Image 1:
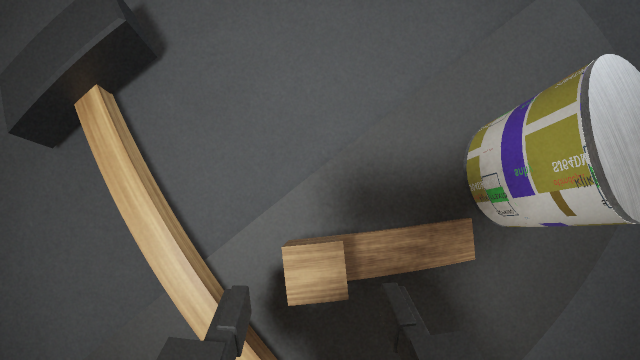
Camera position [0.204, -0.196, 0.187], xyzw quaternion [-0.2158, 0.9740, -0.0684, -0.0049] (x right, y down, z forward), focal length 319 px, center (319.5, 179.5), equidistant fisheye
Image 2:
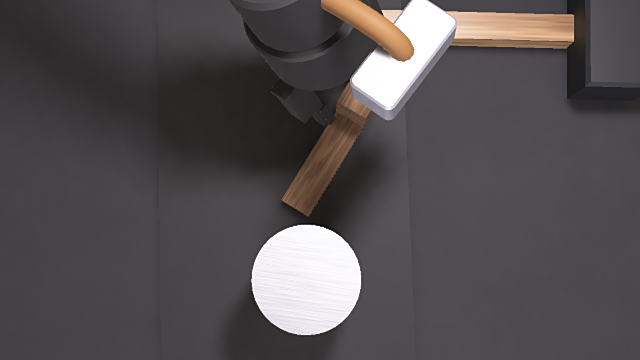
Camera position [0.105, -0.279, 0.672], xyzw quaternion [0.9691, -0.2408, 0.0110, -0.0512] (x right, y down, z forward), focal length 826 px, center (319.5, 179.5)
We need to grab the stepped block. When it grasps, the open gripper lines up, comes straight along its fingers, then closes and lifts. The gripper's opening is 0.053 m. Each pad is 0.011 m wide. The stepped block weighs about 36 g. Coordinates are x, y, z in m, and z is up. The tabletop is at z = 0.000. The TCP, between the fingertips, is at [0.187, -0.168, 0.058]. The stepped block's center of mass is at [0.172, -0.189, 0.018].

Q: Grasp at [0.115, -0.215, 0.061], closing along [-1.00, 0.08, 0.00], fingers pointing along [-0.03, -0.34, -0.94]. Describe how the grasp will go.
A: The fingers miss it, and close on air.
